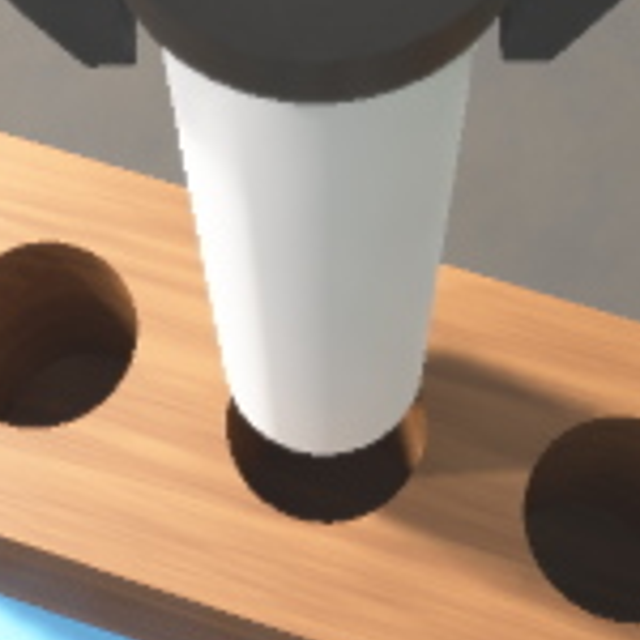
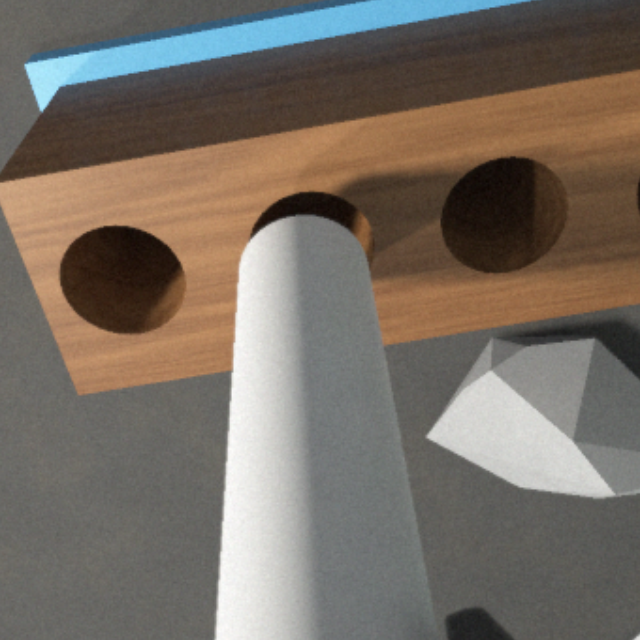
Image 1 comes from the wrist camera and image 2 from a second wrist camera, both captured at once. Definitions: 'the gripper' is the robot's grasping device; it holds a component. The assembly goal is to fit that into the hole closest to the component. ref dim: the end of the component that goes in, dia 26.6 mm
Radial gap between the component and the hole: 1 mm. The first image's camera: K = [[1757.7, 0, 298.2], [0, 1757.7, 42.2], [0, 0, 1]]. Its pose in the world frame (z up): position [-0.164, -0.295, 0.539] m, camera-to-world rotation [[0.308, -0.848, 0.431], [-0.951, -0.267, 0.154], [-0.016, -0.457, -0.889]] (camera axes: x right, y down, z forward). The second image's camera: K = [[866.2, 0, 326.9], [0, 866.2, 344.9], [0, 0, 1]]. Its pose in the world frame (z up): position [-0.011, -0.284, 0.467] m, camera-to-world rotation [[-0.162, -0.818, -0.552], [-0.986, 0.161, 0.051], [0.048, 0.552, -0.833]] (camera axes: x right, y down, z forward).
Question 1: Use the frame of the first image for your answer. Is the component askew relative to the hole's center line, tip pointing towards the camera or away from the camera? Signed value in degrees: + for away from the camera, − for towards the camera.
1
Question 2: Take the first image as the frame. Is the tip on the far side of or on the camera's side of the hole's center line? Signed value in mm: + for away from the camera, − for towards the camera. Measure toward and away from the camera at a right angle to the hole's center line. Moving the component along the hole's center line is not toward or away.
4.4
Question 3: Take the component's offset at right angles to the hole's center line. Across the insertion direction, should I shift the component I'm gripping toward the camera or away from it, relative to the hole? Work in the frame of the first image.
I should shift it toward the camera.
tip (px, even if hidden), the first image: (324, 357)
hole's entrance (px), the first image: (325, 422)
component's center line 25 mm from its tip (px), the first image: (323, 299)
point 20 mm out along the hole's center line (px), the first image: (325, 382)
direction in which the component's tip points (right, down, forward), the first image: [0.02, 0.44, 0.90]
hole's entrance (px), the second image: (311, 250)
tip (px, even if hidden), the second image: (303, 271)
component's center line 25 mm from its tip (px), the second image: (308, 339)
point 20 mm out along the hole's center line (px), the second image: (314, 294)
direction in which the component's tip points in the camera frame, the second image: [-0.05, -0.56, 0.82]
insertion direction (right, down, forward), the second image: [-0.05, -0.55, 0.83]
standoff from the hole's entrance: 17.0 mm
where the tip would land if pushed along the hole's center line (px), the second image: (302, 235)
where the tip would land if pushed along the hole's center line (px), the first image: (324, 392)
